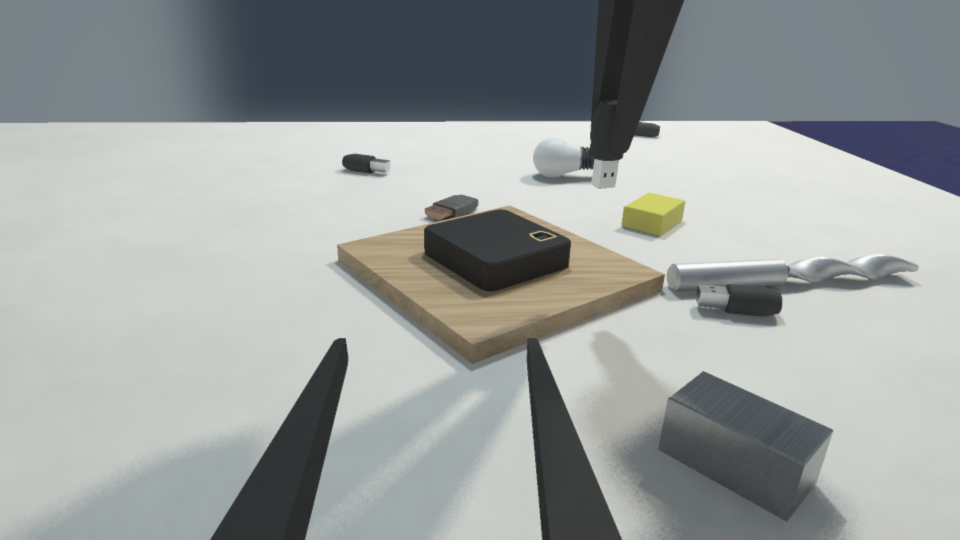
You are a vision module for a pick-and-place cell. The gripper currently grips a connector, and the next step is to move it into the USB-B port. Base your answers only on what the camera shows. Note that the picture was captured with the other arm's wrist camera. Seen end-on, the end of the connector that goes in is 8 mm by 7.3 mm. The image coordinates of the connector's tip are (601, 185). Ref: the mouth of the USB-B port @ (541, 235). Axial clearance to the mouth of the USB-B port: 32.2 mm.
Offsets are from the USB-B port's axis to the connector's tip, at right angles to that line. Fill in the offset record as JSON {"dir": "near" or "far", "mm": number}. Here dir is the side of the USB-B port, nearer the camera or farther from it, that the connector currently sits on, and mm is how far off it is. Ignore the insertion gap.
{"dir": "near", "mm": 20.5}
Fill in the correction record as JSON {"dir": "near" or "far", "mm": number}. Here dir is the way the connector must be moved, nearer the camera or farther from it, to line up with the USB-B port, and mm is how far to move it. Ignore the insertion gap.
{"dir": "far", "mm": 20.5}
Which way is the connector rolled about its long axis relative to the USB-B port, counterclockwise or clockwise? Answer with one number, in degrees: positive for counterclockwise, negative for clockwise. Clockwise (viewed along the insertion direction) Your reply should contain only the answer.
-14
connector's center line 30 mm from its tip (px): (612, 111)
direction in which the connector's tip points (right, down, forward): [-0.05, 0.90, 0.43]
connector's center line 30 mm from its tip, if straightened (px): (610, 111)
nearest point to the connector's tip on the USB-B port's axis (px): (546, 168)
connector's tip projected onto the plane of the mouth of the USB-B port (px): (593, 257)
